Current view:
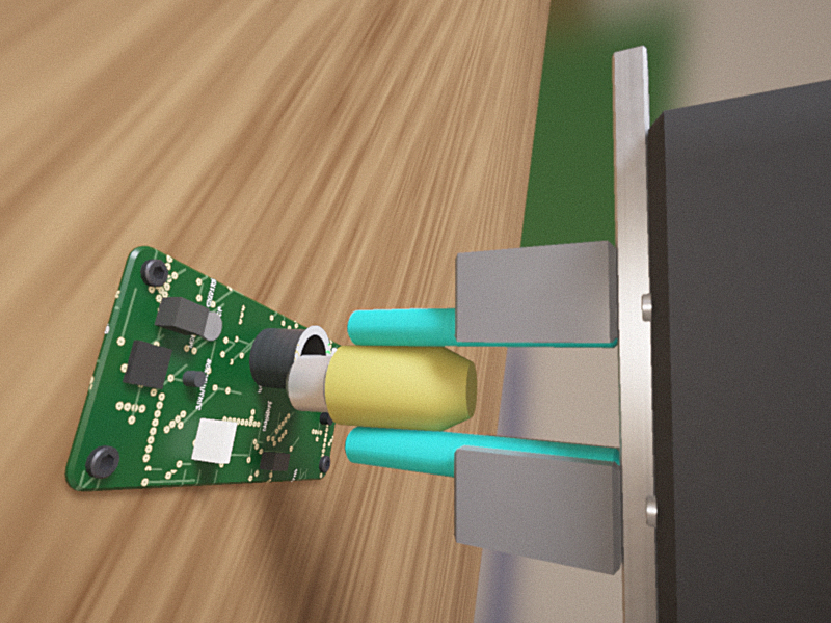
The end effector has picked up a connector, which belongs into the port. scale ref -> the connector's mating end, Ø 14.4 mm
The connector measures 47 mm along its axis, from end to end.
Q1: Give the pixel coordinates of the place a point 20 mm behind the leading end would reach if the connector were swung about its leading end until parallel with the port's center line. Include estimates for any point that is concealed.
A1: [365, 388]

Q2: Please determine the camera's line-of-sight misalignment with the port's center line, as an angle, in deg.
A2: 60

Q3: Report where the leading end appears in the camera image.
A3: [296, 382]

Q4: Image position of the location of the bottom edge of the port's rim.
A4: [311, 387]

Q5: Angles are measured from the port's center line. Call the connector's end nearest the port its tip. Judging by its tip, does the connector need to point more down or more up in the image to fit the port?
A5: up

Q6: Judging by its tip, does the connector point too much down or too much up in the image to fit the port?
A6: down

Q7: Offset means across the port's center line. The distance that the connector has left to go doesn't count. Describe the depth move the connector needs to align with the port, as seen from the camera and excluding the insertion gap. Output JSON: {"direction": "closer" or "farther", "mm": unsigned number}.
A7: {"direction": "farther", "mm": 8.4}

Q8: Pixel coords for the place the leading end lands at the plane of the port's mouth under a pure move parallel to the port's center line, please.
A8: [295, 382]

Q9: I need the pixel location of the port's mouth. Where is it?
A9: [313, 360]
